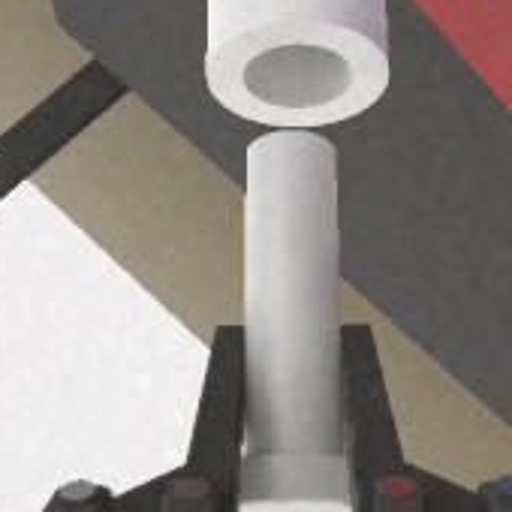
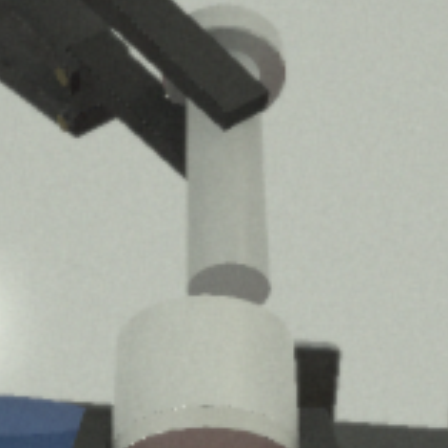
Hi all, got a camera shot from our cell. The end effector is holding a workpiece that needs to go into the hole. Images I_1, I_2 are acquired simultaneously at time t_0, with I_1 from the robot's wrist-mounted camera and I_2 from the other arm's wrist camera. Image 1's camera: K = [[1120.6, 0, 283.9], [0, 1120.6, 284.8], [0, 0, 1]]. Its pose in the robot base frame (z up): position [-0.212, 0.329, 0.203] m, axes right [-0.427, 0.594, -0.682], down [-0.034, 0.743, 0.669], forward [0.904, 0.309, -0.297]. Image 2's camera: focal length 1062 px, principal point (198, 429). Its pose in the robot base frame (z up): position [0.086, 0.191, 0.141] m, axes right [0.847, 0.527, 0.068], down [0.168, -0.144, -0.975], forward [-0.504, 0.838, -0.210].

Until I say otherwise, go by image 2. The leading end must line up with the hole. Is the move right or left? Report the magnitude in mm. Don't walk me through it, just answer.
left, 4.9 mm

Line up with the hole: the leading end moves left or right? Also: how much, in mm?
left, 4.9 mm
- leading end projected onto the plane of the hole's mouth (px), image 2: (230, 347)
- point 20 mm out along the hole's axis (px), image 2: (204, 270)
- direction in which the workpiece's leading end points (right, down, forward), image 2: [0.00, 0.86, -0.52]
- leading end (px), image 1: (291, 154)
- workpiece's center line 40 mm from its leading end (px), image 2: (225, 146)
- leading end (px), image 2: (228, 290)
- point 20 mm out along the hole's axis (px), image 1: (299, 169)
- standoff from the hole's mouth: 14.0 mm
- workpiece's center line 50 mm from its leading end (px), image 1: (293, 408)
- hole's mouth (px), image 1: (297, 77)
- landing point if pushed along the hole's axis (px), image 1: (290, 91)

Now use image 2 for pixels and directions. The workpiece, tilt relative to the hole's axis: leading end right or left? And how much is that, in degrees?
0 degrees

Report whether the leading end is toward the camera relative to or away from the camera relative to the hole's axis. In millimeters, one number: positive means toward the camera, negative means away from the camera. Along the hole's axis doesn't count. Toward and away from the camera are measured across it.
0.8
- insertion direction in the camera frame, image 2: [0.00, 0.86, -0.52]
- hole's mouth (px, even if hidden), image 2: (204, 350)
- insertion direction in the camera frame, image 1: [-0.01, -0.91, 0.41]
